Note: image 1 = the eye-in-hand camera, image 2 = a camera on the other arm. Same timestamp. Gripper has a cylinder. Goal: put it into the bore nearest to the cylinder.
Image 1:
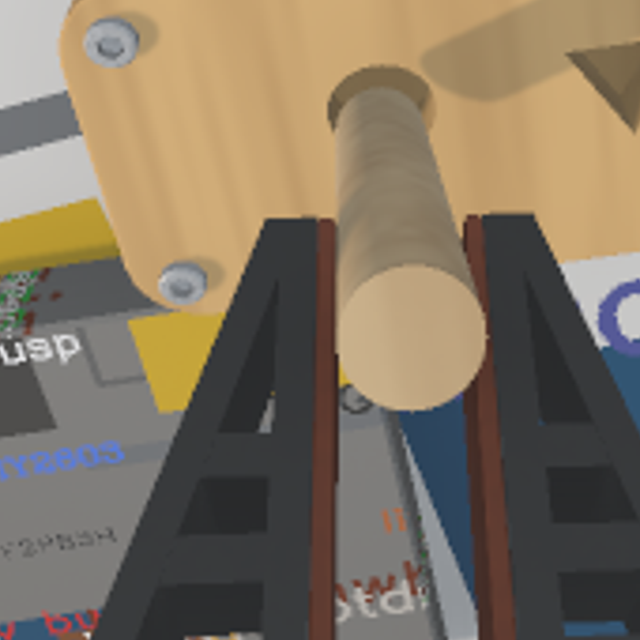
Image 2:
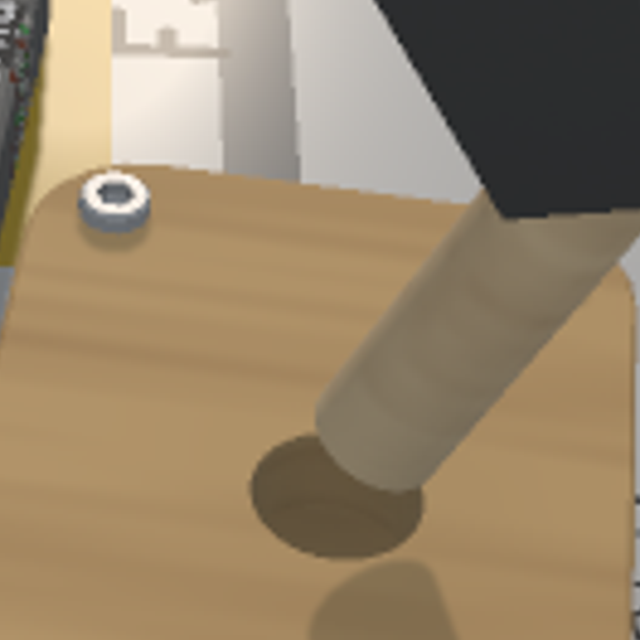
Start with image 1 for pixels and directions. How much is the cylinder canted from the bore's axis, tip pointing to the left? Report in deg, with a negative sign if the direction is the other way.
+2
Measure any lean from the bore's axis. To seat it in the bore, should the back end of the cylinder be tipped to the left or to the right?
left
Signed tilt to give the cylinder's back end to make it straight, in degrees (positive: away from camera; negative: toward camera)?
+21°
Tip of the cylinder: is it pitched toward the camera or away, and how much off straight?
Away, 21°
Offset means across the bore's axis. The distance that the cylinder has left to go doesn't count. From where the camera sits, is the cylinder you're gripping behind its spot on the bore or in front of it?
In front
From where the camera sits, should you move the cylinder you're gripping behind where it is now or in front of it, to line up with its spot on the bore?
Behind
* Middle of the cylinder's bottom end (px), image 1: x=380, y=131
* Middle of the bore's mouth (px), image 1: x=382, y=111
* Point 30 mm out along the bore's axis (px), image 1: x=394, y=353
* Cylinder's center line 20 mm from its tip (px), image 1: x=391, y=201
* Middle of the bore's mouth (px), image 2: x=337, y=495
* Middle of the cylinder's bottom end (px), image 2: x=376, y=433
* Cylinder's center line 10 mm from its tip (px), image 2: x=459, y=333
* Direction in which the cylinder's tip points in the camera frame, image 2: [-0.35, 0.59, 0.73]
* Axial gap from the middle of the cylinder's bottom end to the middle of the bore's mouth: 5.5 mm
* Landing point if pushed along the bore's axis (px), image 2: x=365, y=498
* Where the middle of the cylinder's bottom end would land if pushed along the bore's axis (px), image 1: x=378, y=96
